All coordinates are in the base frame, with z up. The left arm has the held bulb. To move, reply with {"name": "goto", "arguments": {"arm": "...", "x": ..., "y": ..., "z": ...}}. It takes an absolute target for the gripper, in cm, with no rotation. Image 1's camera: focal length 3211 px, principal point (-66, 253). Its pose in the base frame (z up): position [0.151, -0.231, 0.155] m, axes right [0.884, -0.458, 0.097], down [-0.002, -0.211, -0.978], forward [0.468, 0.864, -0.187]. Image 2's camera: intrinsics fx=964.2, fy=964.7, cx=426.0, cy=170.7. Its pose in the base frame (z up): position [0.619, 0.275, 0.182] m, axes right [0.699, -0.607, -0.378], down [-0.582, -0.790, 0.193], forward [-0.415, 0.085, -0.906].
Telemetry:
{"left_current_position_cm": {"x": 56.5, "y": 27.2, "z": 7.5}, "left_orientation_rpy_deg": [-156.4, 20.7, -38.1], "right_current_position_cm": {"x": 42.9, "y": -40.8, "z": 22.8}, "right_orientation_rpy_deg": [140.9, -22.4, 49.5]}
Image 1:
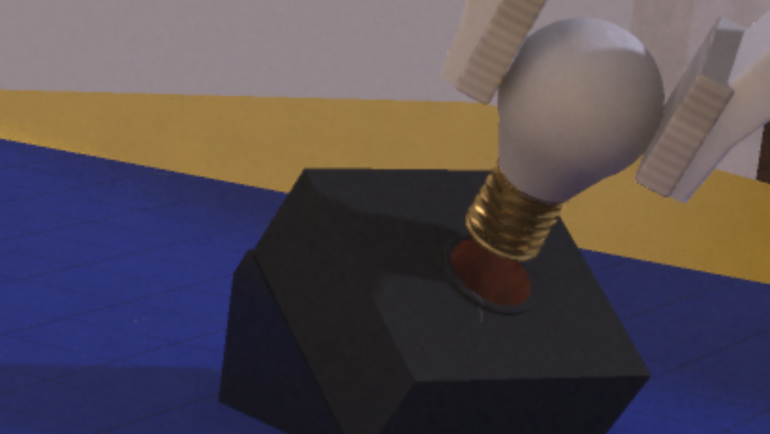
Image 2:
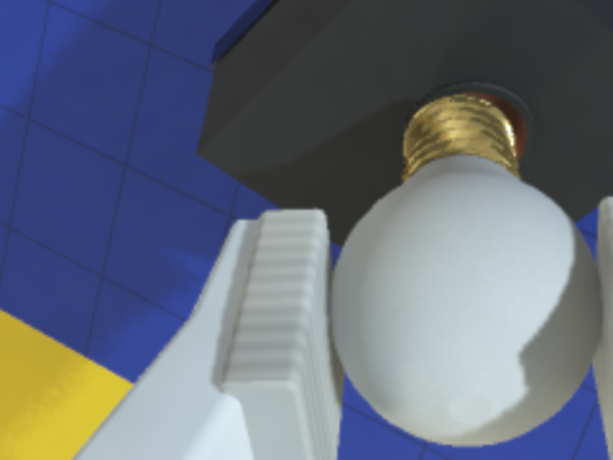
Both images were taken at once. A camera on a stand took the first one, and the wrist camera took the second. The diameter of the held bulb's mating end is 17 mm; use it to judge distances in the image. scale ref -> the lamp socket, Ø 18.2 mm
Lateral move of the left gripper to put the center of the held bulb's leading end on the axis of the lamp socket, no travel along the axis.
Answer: {"name": "goto", "arguments": {"arm": "left", "x": 56.3, "y": 26.8, "z": 7.2}}
